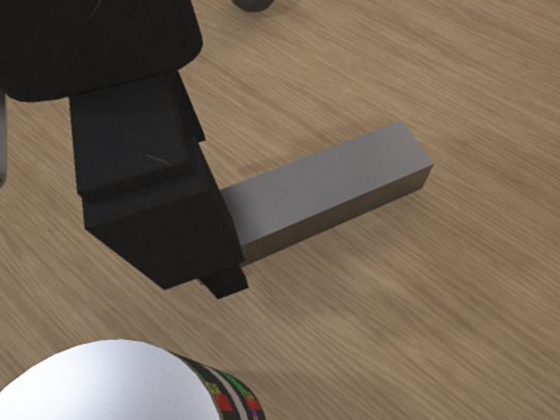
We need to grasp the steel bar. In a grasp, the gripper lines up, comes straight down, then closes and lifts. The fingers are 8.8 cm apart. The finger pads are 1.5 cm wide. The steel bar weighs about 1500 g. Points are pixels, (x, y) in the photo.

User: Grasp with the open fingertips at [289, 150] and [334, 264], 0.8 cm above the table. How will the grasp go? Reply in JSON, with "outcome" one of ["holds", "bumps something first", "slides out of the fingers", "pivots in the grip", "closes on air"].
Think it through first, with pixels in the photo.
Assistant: Way in: clear.
The fingers overlap it by 2.4 cm from their tips.
Width at the pads: 3.9 cm
Once gripped, the pads press on it about 5° from head-on.
Weight: about 1500 g
Center of mass: [307, 198], 0.1 cm horizontally from the middle of where it's gripped
The pads can hold that.
Answer: {"outcome": "holds"}
